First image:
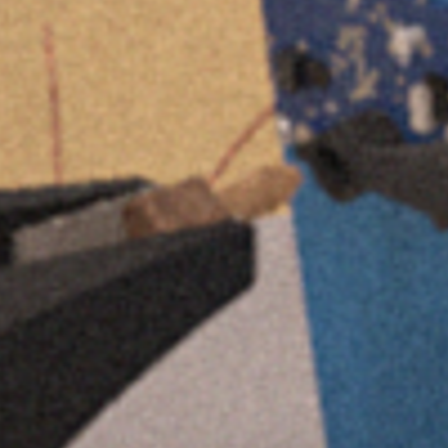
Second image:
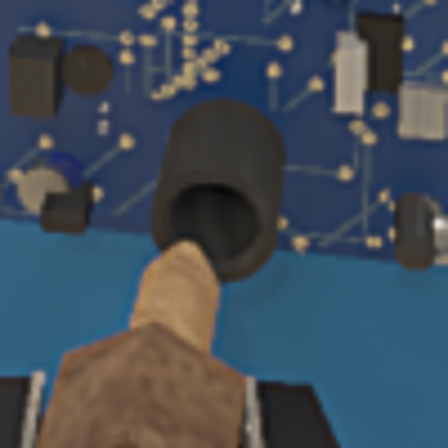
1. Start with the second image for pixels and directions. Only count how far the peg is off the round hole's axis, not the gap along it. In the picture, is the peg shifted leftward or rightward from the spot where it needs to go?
It's shifted leftward.
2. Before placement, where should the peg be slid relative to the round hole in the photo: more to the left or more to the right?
It should be slid more to the right.
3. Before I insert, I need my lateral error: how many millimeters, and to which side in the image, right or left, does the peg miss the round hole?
3 mm, left
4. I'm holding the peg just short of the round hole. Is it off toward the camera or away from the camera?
It's off toward the camera.
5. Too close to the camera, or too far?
Too close.
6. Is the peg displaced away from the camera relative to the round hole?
No
